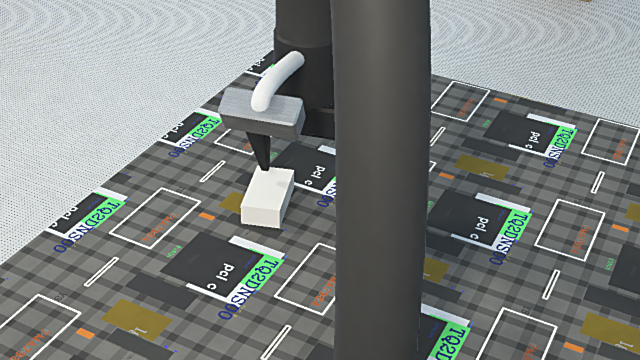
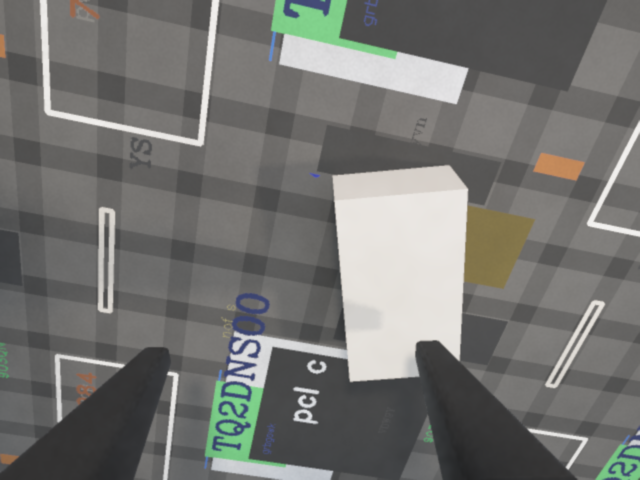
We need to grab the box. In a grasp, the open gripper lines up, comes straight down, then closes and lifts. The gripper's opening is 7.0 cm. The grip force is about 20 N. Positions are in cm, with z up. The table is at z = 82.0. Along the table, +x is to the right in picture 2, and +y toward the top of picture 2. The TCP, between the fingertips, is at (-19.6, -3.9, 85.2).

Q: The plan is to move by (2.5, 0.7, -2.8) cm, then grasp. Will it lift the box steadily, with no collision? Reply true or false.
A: true
